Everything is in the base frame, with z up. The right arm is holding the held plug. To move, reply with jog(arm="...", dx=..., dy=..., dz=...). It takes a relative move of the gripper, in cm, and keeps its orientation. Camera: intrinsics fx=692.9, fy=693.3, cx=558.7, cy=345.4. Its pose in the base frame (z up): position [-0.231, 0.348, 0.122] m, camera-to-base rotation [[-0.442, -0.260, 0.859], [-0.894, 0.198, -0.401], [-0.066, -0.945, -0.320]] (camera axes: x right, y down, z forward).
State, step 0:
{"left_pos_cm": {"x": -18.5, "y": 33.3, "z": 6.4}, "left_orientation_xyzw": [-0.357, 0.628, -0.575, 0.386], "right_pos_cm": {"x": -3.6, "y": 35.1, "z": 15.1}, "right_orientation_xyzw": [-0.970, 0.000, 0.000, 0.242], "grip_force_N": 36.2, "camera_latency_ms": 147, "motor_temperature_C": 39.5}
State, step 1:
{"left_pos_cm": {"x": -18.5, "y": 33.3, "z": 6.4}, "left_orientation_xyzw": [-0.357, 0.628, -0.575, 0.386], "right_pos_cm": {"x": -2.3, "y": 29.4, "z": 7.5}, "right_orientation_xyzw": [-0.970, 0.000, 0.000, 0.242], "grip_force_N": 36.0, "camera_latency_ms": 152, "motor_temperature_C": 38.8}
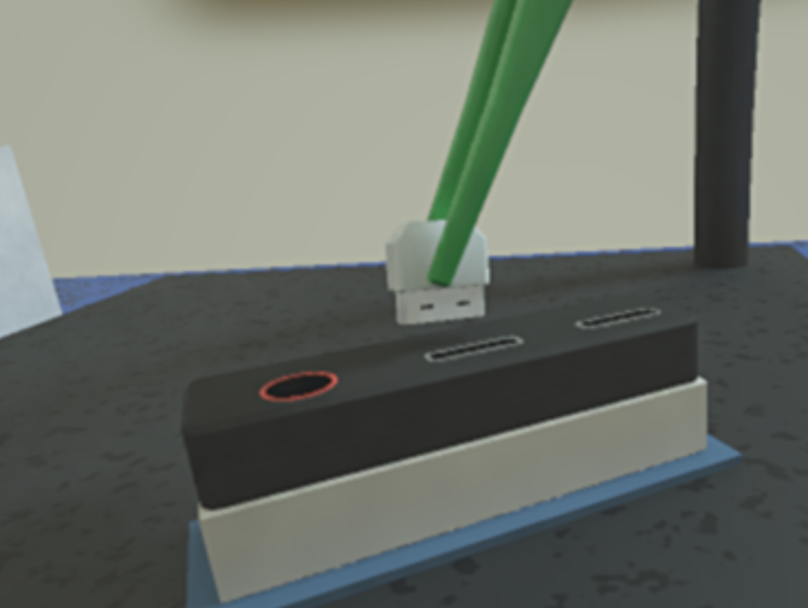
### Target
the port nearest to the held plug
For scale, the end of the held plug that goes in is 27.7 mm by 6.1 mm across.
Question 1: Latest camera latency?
152 ms
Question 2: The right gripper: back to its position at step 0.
jog(arm="right", dx=-1.3, dy=5.7, dz=7.6)
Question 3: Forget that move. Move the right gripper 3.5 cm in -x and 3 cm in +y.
jog(arm="right", dx=-3.5, dy=3.0, dz=0.0)
